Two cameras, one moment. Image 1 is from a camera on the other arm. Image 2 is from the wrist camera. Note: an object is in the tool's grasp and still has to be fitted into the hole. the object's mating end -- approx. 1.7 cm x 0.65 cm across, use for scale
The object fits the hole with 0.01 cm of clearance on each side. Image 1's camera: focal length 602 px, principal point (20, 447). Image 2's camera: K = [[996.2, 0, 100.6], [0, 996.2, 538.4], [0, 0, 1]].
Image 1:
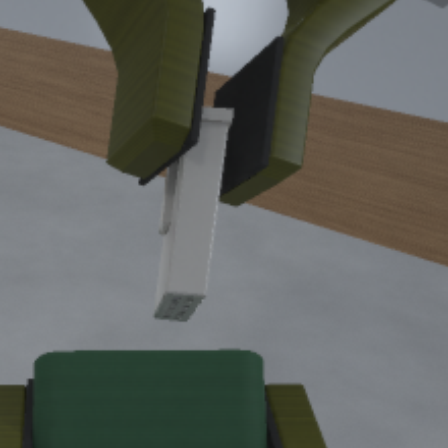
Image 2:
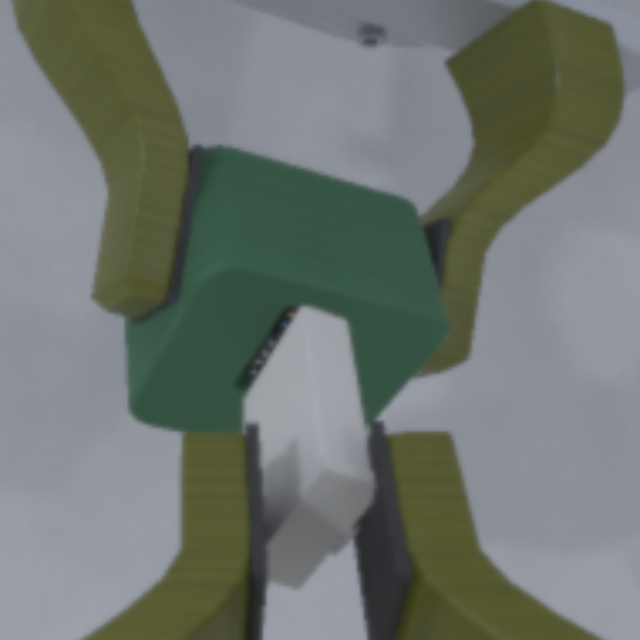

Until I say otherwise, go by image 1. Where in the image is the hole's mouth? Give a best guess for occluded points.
(154, 371)
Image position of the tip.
(177, 308)
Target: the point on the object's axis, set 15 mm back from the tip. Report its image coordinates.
(188, 223)
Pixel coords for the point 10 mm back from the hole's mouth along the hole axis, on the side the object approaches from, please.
(153, 319)
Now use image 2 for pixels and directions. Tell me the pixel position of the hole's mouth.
(279, 353)
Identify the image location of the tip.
(293, 362)
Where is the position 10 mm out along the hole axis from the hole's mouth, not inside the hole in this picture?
(287, 408)
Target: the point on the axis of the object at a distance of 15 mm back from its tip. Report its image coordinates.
(301, 441)
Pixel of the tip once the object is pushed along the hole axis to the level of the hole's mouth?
(284, 311)
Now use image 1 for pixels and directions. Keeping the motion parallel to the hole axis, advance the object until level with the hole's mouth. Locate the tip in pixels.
(178, 359)
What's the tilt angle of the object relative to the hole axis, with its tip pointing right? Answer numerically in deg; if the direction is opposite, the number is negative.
-8
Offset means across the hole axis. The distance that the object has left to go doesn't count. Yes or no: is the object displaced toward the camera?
Yes
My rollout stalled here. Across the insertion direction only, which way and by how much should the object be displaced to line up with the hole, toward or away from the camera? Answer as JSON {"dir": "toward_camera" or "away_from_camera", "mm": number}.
{"dir": "away_from_camera", "mm": 6.9}
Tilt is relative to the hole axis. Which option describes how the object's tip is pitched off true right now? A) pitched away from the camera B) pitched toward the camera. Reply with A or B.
A
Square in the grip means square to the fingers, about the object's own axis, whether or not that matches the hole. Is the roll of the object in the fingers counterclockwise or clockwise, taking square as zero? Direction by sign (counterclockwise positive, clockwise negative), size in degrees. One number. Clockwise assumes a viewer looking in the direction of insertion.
-23
